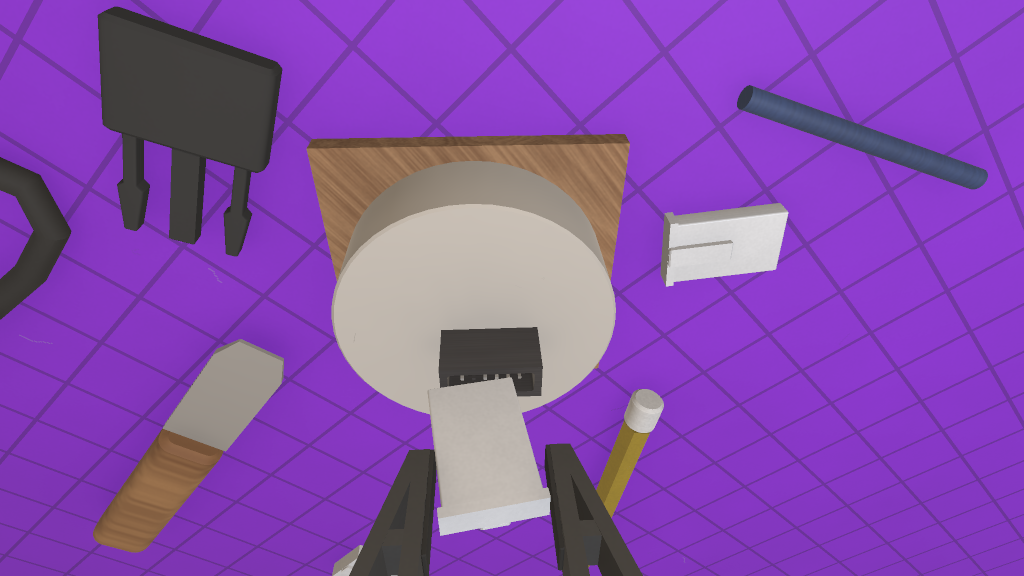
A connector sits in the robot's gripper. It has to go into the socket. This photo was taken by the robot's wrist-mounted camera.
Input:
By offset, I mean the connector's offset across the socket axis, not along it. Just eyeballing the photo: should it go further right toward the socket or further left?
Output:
It should go further right.
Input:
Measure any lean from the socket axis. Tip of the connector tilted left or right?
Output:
Left
